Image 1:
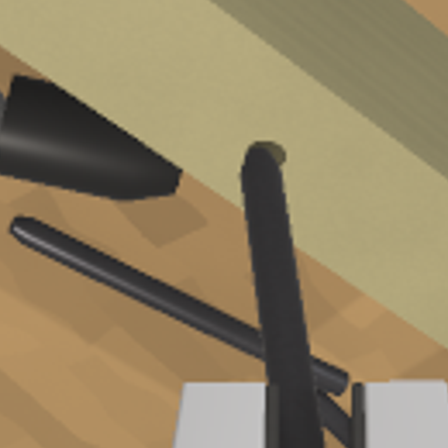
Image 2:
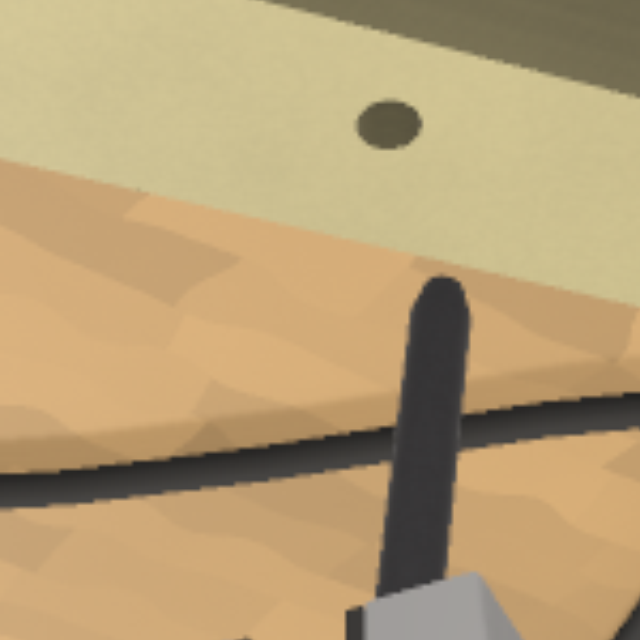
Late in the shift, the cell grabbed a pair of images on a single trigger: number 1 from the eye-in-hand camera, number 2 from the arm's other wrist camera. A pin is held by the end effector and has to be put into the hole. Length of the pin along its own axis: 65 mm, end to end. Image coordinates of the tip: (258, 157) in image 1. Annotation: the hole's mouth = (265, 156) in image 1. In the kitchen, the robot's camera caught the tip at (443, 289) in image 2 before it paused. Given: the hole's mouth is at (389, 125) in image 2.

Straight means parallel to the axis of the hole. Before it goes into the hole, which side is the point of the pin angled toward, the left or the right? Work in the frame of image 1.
It's angled toward the left.
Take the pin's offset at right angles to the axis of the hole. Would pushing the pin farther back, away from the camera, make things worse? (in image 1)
No
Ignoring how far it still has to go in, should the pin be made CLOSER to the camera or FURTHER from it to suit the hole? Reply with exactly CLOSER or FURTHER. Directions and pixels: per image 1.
FURTHER
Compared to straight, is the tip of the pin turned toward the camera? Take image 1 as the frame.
Yes
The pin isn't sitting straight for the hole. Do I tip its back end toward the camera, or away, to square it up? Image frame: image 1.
Toward
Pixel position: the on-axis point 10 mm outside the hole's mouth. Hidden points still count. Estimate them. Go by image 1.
(263, 212)
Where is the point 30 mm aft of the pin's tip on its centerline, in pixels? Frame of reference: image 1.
(288, 364)
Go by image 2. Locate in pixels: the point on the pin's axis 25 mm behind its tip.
(414, 550)
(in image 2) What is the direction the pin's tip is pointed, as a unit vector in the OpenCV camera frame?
[0.12, -0.75, 0.65]
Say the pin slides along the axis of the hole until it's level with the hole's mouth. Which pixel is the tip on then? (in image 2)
(437, 197)
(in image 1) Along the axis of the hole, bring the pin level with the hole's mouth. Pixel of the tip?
(260, 100)
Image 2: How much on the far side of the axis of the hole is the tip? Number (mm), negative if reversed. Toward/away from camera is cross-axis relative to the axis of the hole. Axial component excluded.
8.0
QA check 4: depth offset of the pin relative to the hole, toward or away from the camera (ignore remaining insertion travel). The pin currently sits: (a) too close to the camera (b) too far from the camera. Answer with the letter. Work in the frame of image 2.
b
